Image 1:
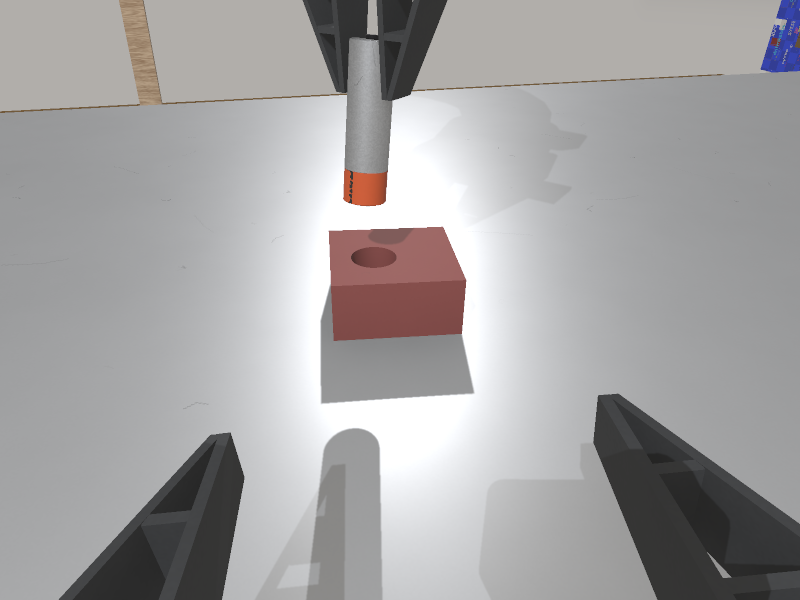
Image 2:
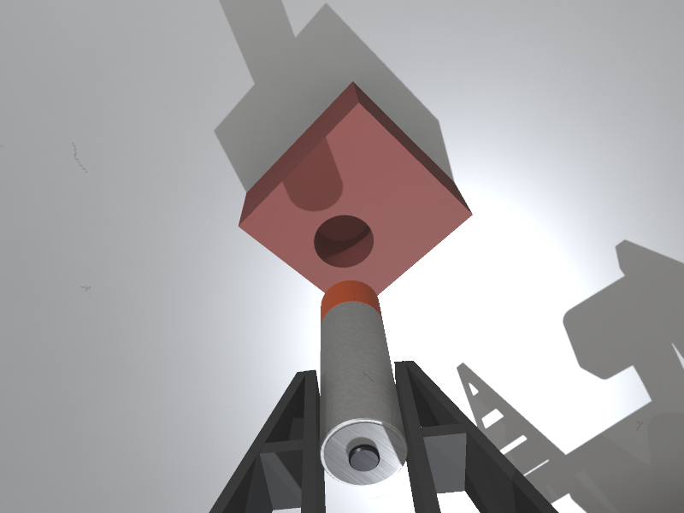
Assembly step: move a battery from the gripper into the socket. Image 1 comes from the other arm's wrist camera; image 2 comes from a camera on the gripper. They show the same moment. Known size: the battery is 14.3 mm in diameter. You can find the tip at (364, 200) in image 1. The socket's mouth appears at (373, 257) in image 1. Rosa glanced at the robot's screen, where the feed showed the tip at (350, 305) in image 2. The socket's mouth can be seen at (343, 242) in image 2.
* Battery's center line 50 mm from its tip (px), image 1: (373, 39)
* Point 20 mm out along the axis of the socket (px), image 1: (373, 205)
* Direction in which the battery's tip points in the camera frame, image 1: [-0.08, 0.91, 0.42]
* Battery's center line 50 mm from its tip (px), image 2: (363, 455)
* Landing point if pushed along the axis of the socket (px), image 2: (345, 257)
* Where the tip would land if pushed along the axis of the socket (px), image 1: (365, 262)
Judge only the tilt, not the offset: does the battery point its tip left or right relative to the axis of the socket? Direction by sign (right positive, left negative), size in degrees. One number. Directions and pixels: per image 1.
-4
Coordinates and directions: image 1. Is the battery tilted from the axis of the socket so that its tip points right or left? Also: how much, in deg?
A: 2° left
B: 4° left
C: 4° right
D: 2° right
B
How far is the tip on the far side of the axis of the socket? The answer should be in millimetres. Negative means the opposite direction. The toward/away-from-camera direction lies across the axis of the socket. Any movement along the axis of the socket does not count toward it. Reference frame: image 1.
-3.9
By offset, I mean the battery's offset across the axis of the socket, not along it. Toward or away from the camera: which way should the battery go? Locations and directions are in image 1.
Away from the camera
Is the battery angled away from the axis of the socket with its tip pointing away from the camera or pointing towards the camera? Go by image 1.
Towards
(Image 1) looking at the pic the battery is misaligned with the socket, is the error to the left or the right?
to the left
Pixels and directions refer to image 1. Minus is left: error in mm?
-3.0 mm
